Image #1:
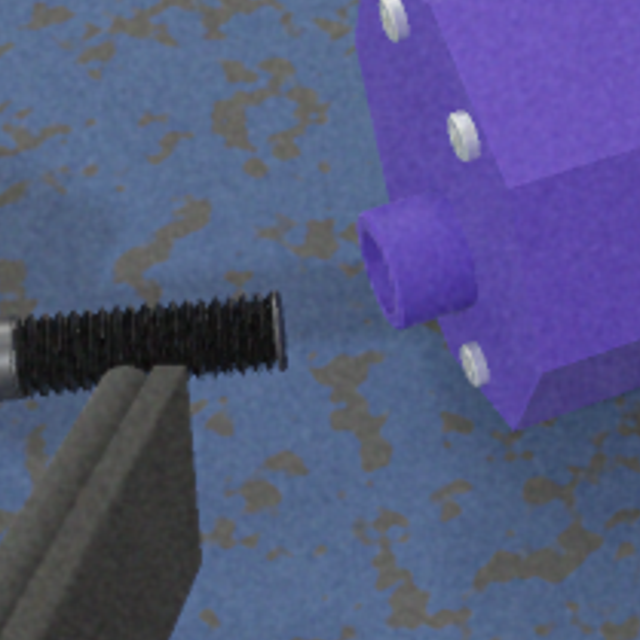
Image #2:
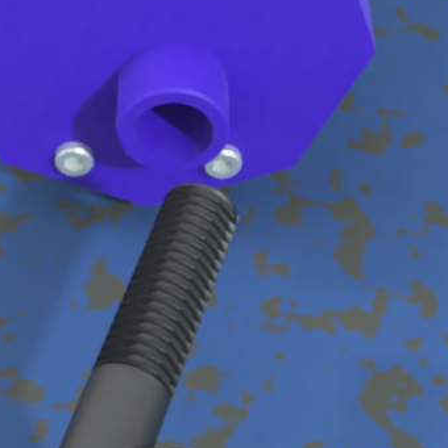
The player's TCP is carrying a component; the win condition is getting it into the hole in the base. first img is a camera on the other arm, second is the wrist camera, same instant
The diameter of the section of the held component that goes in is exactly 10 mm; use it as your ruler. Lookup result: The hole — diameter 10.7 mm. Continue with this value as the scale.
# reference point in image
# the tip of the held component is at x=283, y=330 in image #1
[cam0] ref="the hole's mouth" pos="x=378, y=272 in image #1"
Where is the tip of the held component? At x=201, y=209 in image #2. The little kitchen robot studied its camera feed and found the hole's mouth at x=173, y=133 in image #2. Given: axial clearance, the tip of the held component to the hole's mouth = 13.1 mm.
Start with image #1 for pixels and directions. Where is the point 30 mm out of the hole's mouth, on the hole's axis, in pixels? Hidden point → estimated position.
x=131, y=351
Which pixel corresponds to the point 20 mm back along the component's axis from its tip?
x=107, y=348
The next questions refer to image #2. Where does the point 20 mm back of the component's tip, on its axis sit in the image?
x=154, y=327
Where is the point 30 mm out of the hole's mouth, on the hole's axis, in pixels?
x=174, y=308
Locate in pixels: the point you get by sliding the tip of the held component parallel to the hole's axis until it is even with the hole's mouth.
x=200, y=137
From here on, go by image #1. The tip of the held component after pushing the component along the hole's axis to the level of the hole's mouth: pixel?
x=389, y=296
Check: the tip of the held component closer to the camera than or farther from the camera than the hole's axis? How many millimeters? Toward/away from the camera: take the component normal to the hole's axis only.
2 mm closer
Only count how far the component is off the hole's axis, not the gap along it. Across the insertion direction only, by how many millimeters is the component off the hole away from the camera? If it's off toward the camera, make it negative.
-2 mm
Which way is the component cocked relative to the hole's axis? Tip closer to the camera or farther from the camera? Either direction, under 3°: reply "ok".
closer
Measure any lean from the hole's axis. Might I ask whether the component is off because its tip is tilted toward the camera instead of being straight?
Yes
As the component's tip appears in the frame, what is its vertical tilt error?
Tip tilted down
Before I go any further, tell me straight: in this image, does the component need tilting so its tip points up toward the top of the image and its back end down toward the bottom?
Yes
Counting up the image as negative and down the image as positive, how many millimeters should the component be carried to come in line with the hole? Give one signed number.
-3 mm
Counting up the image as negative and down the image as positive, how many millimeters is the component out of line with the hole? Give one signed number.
+3 mm
